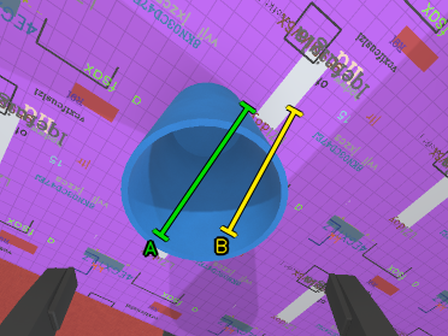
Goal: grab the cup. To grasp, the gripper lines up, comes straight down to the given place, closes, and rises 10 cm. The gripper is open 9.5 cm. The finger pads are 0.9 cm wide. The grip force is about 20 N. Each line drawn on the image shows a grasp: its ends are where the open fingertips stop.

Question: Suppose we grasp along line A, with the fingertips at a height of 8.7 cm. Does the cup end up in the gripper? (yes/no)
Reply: yes
